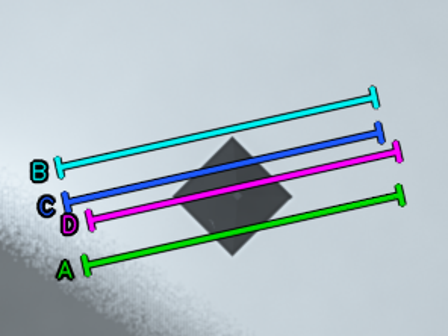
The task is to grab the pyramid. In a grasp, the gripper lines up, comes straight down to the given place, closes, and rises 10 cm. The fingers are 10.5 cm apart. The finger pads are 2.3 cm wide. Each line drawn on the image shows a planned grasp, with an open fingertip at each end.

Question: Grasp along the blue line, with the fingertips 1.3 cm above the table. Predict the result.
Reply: It slips out of the fingers as they lift.
